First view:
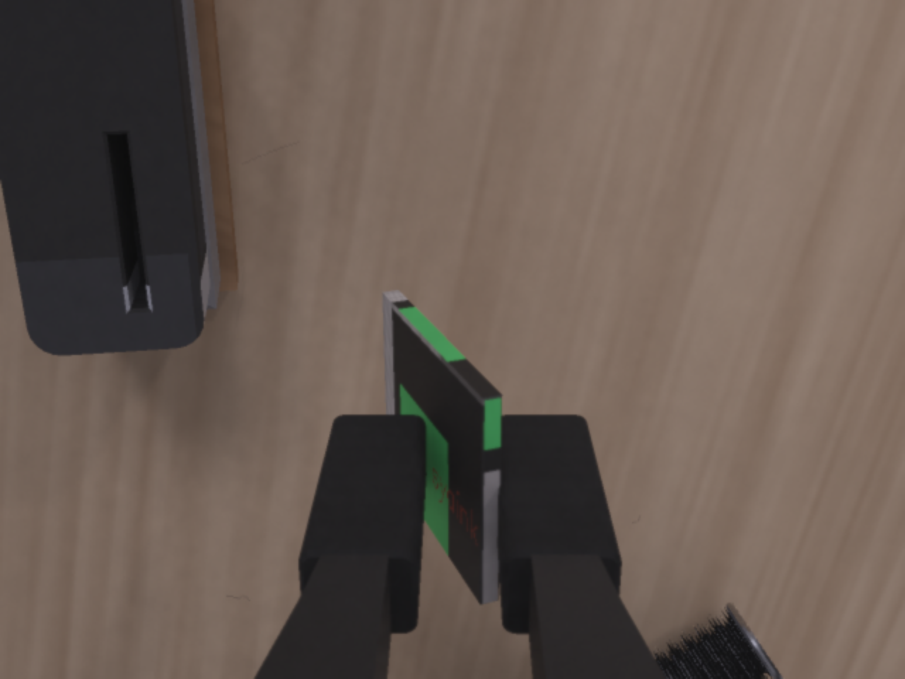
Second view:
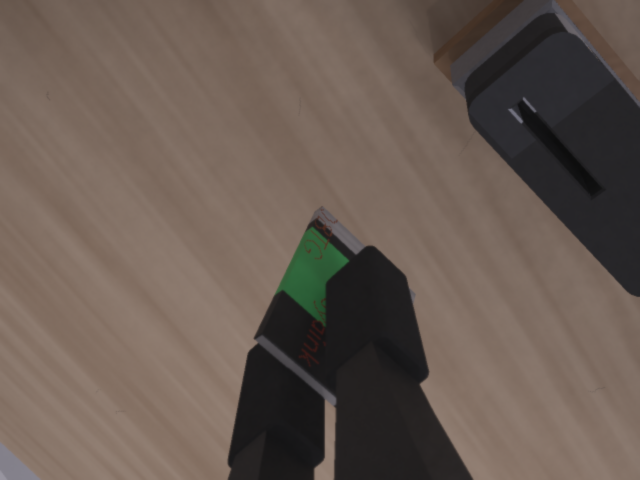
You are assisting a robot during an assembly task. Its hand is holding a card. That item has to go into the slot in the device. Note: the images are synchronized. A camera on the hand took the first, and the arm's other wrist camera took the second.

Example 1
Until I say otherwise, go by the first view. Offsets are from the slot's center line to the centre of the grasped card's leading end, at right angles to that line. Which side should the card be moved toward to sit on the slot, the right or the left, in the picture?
left
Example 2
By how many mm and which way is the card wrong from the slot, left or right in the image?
34.8 mm right
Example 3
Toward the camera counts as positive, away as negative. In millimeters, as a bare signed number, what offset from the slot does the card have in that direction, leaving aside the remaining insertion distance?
-12.0
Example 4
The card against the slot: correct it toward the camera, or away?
toward the camera
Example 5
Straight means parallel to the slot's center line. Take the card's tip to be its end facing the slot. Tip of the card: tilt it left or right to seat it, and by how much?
Right by 11.7°
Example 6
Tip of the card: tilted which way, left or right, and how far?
11.7° to the left
